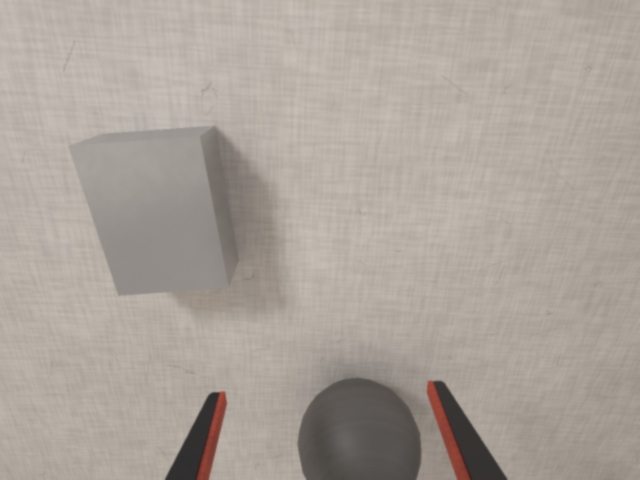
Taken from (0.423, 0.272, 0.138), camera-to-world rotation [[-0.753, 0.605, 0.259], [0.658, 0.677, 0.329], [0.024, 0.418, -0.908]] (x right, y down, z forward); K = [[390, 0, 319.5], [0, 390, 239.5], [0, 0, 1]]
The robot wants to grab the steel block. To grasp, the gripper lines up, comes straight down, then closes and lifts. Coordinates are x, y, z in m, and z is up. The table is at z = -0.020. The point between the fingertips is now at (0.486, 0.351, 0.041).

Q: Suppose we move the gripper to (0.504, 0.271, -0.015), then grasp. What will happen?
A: It's held firmly, and lifts cleanly.

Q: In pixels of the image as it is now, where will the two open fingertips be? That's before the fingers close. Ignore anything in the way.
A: (78, 204) and (242, 196)

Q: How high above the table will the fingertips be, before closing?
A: 0.005 m
